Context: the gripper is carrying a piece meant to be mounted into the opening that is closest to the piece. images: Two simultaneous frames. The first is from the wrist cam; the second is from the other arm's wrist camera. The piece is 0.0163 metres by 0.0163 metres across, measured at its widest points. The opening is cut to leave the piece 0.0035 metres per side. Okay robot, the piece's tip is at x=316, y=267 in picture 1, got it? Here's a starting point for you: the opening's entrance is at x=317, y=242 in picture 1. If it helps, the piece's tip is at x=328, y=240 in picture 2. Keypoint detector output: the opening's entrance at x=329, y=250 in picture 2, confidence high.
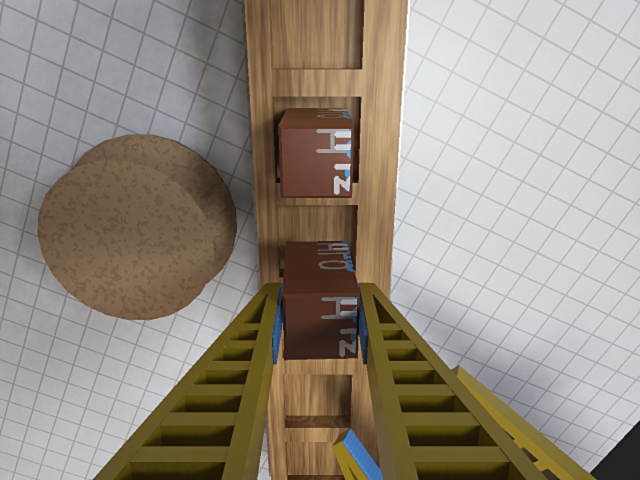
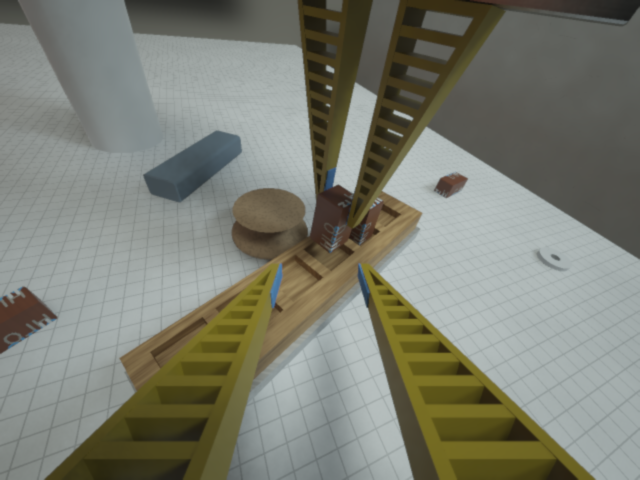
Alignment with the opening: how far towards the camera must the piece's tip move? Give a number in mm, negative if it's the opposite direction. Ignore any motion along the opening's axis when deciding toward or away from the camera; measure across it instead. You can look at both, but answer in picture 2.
-2.3

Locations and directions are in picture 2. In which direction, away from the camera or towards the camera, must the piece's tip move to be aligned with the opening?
Away

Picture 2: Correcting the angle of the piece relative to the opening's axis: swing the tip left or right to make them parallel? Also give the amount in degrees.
Right, 3°

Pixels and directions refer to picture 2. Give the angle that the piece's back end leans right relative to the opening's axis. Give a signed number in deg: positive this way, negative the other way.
3

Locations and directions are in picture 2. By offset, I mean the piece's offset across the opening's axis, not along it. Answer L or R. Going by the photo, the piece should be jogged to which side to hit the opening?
R

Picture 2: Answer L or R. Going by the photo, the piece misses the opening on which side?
L
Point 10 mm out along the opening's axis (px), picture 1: x=317, y=256
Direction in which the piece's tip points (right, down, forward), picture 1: [-0.04, -0.35, 0.94]
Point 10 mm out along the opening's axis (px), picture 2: x=331, y=239
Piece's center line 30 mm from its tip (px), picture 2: x=339, y=198
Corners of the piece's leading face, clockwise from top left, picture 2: x=310, y=238, x=327, y=228, x=345, y=241, x=329, y=253
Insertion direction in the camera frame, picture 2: [-0.11, 0.71, 0.69]
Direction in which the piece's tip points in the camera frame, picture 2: [-0.17, 0.70, 0.69]
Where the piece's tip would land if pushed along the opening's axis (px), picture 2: x=326, y=252
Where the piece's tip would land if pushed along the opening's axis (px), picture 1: x=316, y=251
